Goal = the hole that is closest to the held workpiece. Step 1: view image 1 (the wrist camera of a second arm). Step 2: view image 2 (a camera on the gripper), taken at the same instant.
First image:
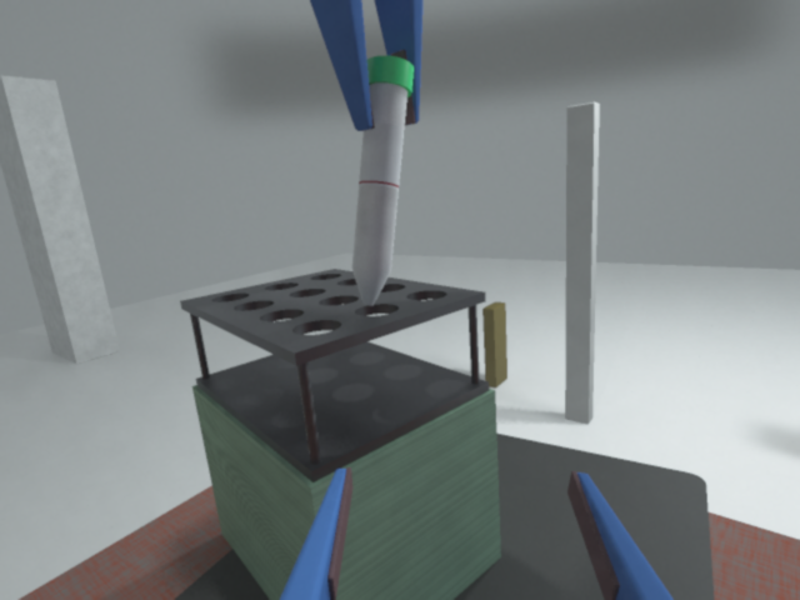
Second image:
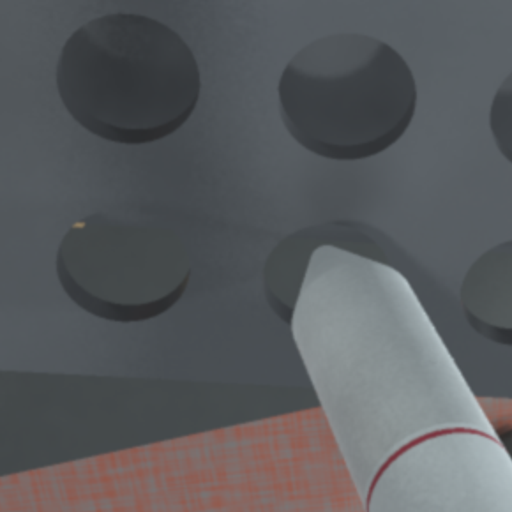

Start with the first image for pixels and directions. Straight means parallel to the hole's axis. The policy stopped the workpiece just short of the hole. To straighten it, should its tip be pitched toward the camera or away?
Its tip should be pitched away from the camera.

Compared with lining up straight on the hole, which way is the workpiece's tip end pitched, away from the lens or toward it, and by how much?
Toward the lens, 9°

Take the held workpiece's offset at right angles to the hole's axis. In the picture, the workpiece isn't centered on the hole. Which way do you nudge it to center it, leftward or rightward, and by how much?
Rightward, 4.2 mm

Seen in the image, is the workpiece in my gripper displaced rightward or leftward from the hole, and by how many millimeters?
Leftward, 4.2 mm

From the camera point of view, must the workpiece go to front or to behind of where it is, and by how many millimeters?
To front, 4.2 mm

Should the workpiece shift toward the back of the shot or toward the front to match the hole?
Toward the front

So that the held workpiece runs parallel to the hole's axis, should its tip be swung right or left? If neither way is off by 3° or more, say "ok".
Right
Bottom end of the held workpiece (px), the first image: (368, 304)
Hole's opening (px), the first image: (376, 309)
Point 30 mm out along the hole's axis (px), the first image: (371, 253)
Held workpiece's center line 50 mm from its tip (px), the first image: (376, 209)
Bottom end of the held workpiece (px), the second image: (325, 258)
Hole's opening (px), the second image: (327, 280)
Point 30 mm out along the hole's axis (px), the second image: (329, 381)
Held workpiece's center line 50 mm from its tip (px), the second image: (412, 434)
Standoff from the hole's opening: 2.0 mm
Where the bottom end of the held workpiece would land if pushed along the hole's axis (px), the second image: (324, 252)
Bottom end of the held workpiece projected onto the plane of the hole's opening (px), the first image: (368, 308)

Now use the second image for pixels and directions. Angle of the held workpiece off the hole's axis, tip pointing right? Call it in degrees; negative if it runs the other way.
-14

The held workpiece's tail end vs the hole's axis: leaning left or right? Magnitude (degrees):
Right, 14°
